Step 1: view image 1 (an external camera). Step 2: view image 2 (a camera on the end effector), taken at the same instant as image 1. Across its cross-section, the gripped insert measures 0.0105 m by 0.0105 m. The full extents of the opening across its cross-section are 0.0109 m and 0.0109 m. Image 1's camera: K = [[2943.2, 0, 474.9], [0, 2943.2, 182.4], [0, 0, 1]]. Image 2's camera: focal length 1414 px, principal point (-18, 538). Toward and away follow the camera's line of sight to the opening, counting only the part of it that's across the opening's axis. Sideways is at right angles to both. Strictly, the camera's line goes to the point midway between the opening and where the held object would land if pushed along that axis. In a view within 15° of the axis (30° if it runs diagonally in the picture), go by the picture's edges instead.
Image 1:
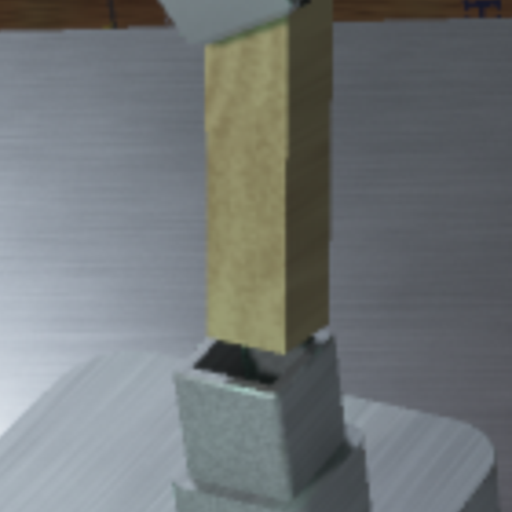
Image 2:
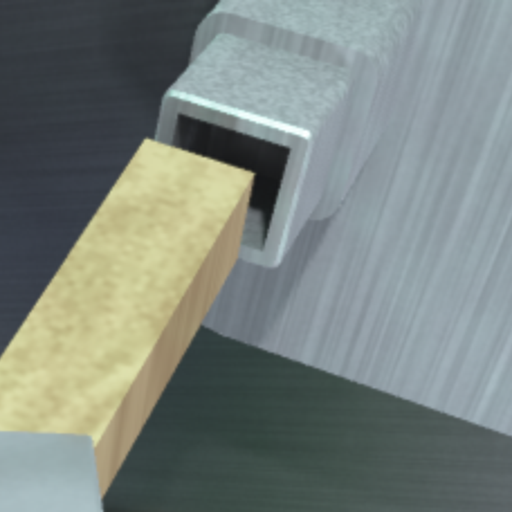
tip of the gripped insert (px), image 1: (267, 330)
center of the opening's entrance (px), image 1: (254, 352)
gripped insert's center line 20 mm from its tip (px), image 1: (268, 168)
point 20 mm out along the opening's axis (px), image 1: (234, 205)
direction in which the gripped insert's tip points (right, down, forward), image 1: [-0.03, 0.94, 0.33]
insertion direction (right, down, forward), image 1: [0.07, 0.86, 0.50]
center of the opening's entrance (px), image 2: (221, 183)
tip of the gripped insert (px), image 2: (192, 200)
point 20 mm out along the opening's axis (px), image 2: (144, 286)
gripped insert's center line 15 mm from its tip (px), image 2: (128, 305)
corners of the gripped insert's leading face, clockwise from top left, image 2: (145, 138), (254, 173), (237, 259), (135, 224)
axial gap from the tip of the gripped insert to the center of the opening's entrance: 2.8 mm
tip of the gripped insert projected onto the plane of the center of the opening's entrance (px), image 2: (202, 187)
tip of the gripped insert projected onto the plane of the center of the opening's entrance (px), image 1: (270, 350)
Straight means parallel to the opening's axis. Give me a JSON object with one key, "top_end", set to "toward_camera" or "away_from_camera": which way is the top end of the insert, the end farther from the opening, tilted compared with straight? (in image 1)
{"top_end": "away_from_camera"}
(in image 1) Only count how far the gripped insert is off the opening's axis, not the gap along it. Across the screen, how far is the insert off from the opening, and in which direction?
1.9 mm to the right
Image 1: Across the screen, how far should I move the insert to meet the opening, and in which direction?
1.9 mm to the left
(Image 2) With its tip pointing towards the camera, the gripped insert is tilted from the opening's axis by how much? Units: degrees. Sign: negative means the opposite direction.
12
